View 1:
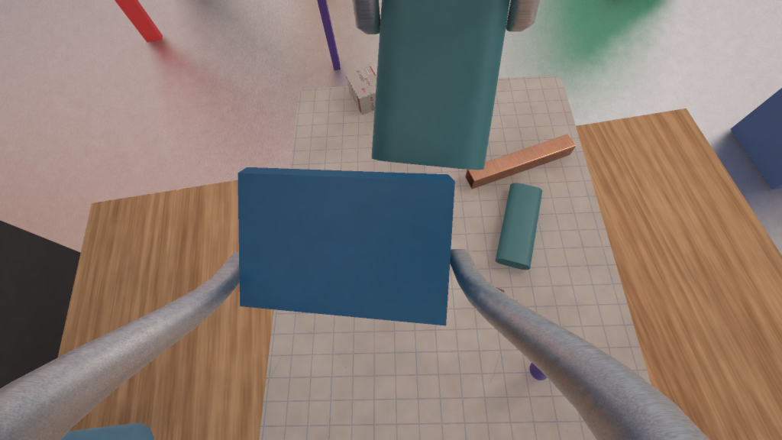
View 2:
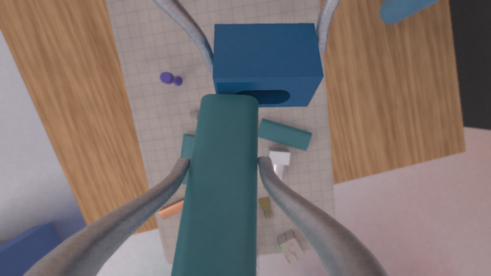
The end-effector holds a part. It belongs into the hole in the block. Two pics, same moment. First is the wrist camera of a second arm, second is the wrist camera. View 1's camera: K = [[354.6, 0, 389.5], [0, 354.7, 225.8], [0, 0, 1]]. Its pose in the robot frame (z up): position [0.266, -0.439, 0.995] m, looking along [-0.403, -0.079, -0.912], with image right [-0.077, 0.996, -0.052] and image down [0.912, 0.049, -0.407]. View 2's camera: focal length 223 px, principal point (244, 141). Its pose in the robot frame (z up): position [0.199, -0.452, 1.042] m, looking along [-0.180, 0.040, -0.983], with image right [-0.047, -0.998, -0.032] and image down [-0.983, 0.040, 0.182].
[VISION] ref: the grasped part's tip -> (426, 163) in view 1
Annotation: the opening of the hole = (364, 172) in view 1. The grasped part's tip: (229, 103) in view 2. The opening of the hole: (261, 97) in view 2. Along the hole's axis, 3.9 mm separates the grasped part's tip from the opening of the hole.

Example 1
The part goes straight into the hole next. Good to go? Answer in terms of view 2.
No. Swing the part's rear end 3 deg to the right and 8 deg away from the viewer, pivoting on its tip. Move the part 21 mm to the right and 1 mm away from the viewer. Then push it straight in.
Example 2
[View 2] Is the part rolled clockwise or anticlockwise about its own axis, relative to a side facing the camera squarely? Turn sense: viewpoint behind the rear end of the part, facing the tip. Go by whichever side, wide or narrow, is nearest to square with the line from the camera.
anticlockwise
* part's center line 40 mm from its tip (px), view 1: (441, 29)
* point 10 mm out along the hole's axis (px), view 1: (365, 142)
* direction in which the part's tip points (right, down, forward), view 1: [-0.08, 0.96, 0.27]
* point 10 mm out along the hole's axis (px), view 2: (262, 110)
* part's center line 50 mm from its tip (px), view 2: (223, 175)
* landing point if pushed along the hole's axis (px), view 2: (229, 98)
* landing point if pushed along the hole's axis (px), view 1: (426, 174)
